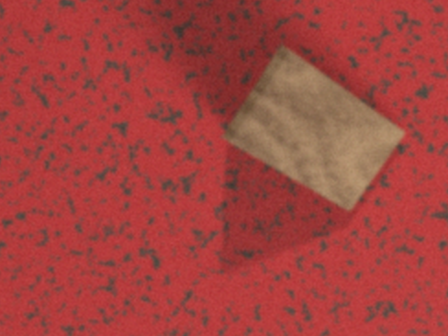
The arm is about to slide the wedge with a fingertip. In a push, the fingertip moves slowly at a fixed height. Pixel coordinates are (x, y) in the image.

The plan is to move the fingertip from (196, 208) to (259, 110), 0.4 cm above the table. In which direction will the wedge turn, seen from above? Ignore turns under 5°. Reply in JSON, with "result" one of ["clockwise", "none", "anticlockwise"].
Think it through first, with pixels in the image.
In the image, it goes mostly up.
The center of mass is at (300, 121).
The push's line passes left of the center of mass.
Pushing up, left of the center of mass, turns it clockwise.
Answer: {"result": "clockwise"}
